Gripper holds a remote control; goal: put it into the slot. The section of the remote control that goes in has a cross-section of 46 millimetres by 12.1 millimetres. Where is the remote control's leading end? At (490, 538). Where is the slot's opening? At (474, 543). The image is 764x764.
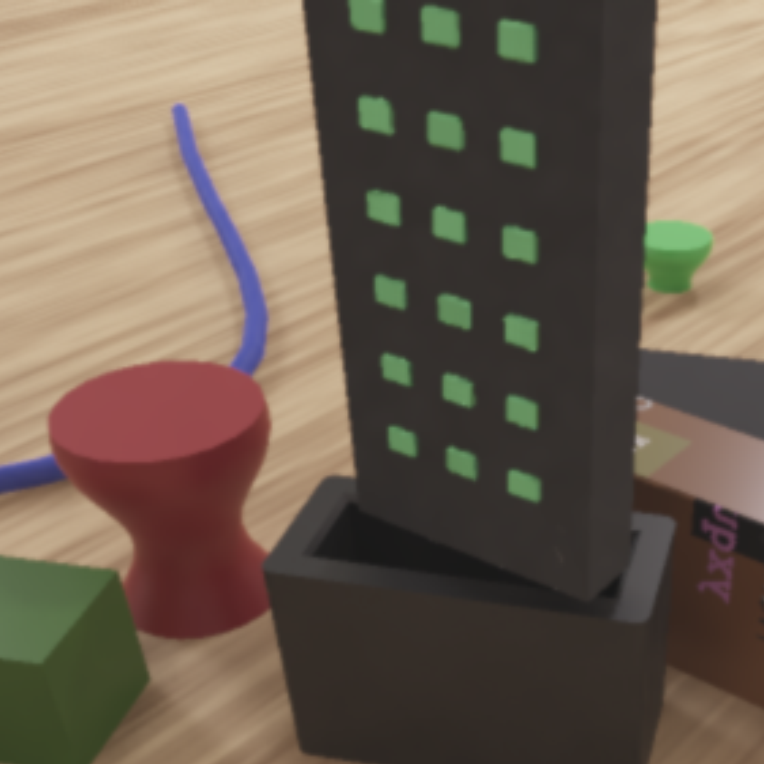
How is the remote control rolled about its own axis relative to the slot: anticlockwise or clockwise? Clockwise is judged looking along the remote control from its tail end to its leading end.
Clockwise

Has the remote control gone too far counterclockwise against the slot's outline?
No

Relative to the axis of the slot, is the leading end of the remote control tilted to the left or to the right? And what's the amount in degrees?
1° left

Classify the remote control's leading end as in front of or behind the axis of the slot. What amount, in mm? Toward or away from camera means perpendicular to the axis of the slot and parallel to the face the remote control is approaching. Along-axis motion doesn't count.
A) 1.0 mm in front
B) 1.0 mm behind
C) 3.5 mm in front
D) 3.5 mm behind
C

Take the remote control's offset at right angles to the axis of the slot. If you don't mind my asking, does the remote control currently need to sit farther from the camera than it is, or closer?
farther

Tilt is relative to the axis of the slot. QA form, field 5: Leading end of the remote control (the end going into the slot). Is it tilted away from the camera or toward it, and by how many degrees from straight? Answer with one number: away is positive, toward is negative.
-2°

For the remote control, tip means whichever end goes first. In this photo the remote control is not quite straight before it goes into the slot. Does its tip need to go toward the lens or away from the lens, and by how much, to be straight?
Away from the lens, 2°
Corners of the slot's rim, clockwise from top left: (347, 496), (634, 533), (614, 594), (309, 552)
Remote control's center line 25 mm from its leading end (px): (485, 399)
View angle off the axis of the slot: 55°
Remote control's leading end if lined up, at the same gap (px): (473, 527)
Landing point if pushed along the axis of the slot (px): (491, 554)
